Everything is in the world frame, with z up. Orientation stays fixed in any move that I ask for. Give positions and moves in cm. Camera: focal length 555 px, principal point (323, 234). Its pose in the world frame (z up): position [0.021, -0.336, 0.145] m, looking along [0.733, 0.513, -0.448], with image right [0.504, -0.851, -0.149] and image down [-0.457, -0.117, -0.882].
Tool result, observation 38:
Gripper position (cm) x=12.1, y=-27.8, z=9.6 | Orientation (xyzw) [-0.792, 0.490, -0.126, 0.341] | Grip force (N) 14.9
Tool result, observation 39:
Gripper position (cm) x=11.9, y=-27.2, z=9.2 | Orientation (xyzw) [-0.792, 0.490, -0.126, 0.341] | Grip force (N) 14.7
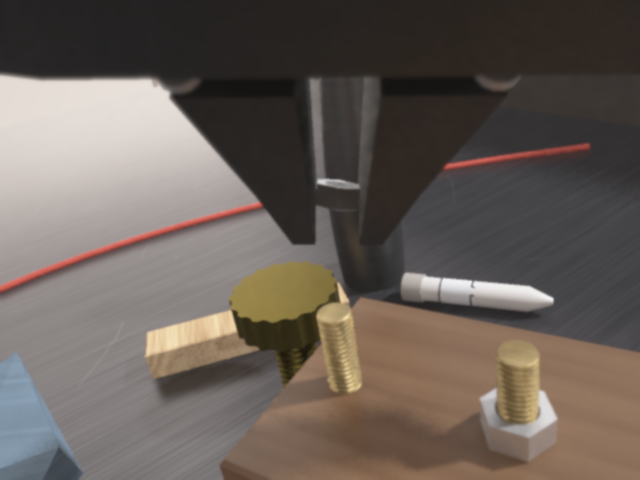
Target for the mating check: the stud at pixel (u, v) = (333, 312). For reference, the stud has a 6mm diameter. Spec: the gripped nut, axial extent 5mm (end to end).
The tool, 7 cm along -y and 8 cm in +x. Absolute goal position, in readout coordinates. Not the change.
x=19.9, y=-34.2, z=9.2
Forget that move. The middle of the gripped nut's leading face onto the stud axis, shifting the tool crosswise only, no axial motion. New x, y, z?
x=8.5, y=-29.1, z=9.2
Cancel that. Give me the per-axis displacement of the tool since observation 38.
x=-0.2, y=0.6, z=-0.4
